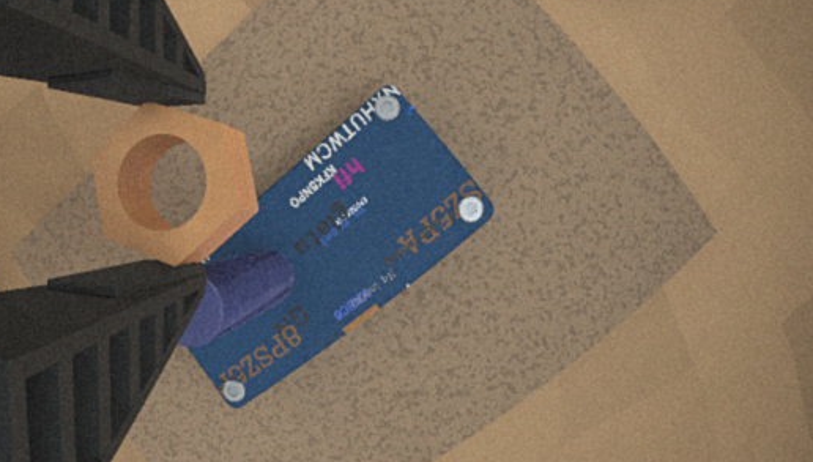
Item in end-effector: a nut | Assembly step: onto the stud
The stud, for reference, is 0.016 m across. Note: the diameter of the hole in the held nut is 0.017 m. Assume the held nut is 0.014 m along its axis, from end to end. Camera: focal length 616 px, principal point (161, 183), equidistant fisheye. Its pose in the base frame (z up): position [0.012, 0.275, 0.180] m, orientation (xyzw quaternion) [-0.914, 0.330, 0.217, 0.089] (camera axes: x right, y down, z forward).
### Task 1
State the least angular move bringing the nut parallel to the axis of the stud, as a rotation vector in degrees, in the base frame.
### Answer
[-1, -4, 0]

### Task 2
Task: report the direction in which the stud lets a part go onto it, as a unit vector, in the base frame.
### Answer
[0.00, 0.00, -1.00]

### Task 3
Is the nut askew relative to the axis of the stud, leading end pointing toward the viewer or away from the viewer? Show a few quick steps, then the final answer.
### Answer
Leading end at (189, 185)
10 mm back along its center line: (168, 183)
If it were straight, that would be at (165, 185)
The difference has a component of 3.2 px toward the viewer
At about 5.04 px/mm, that's 3.2 / 5.04 = 0.6 mm
Its back end leans asin(0.6 / 10) = 3° that way, so its leading end points away from the viewer
Final answer: away

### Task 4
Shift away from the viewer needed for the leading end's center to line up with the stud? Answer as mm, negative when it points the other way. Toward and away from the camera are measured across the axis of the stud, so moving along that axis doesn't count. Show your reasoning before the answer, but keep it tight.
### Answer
Leading end at (189, 185), stud at (186, 309)
Gap along the axis ≈ 1.1 mm
Pushed straight on, it lands at (191, 186)
Its miss has a component of 26.7 px toward the viewer
Scale that way ≈ 4.63 px/mm
Offset = 26.7 / 4.63 = 5.8 mm
Final answer: 5.8

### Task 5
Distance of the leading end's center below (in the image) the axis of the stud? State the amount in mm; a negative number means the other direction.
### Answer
-23.8

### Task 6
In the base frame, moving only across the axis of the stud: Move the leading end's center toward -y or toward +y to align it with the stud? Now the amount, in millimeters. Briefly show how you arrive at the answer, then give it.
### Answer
Move toward the bottom of the picture ≈ 23.8 mm, along [-0.47, -0.88, 0.00]
Move away from the viewer ≈ 5.8 mm, along [-0.88, 0.47, 0.00]
y: 23.8 × -0.88 + 5.8 × 0.47 = -18.2 mm
Final answer: -y, 18.2 mm

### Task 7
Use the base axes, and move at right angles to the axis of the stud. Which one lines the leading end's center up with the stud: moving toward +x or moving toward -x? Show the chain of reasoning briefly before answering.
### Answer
Move toward the bottom of the picture ≈ 23.8 mm, along [-0.47, -0.88, 0.00]
Move away from the viewer ≈ 5.8 mm, along [-0.88, 0.47, 0.00]
x: 23.8 × -0.47 + 5.8 × -0.88 = -16.3 mm
Final answer: -x
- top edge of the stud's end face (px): (180, 274)
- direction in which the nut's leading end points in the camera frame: [0.40, 0.05, 0.91]
